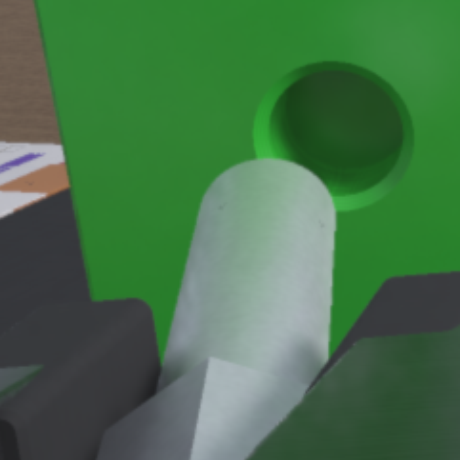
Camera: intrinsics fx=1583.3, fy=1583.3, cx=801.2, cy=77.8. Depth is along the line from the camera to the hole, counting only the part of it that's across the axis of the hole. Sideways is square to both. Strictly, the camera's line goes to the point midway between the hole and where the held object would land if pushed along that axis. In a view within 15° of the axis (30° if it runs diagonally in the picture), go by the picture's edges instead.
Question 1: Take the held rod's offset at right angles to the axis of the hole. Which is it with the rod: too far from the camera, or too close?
Too far from the camera, 2.0 mm.
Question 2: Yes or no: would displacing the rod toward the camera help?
Yes
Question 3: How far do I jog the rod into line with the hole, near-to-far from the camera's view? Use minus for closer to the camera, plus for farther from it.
-2.0 mm
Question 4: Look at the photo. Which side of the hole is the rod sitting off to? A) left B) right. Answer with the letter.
A
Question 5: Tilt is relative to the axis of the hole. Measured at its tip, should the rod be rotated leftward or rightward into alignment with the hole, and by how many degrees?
Rightward, 9.0°
